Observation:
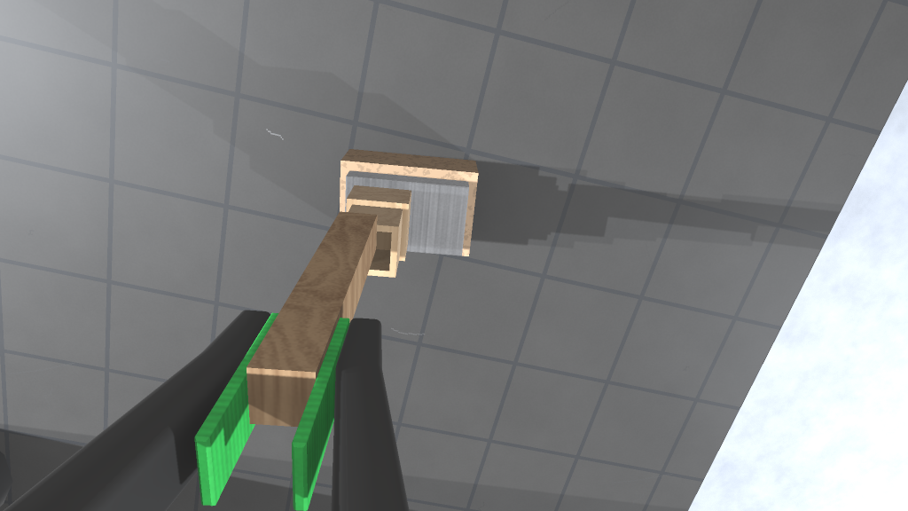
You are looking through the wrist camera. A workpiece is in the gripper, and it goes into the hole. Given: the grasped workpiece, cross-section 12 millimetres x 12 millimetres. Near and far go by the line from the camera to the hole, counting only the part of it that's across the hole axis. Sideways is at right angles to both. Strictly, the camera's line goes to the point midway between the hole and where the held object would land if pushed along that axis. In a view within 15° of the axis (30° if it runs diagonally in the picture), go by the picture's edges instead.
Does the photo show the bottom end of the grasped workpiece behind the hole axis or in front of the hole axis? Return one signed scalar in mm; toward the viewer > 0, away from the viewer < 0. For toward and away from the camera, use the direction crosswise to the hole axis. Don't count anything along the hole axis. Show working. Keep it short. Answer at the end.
Tip at [358, 230], hole at [369, 250]
Gap along the axis ≈ 0.2 mm
Pushed straight in, it lands at [358, 230]
Its miss has a component of 14.6 px toward the viewer
Scale that way ≈ 2.84 px/mm
Offset = 14.6 / 2.84 = 5.1 mm
Answer: 5.1
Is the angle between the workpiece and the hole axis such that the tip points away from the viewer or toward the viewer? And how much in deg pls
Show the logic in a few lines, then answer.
Tip at [358, 230]
50 mm back along its center line: [327, 298]
If it were straight, that would be at [329, 297]
The difference has a component of 1.3 px away from the viewer
At about 3.65 px/mm, that's 1.3 / 3.65 = 0.4 mm
Its tail end leans asin(0.4 / 50) = 0° that way
Answer: 0°
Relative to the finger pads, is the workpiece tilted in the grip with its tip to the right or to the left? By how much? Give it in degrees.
0°
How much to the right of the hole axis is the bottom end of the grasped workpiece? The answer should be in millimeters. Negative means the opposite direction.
-5.8
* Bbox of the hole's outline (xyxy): [348, 228, 391, 271]
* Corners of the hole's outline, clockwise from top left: [349, 228], [391, 232], [389, 271], [348, 267]
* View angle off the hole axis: 22°
